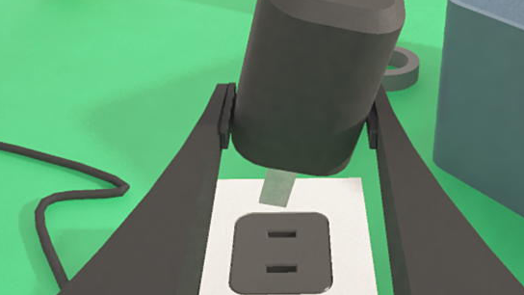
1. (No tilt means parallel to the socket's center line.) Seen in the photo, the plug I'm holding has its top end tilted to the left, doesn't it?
No
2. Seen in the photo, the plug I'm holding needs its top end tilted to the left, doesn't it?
Yes
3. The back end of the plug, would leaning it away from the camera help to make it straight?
Yes
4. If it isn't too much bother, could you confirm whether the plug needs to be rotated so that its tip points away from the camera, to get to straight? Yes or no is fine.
No
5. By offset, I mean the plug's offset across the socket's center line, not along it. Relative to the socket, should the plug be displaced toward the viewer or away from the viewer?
Away from the viewer
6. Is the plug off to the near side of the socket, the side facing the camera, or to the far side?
near
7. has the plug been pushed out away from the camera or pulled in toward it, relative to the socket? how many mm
pulled in toward the camera, 1.2 mm
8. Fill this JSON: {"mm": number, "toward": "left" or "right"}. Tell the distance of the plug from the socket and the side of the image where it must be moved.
{"mm": 1.4, "toward": "right"}
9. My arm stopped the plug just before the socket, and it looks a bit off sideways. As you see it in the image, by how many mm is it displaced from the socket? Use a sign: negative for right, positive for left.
+1.4 mm
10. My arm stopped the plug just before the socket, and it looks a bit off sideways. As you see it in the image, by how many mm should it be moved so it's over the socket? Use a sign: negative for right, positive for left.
-1.4 mm
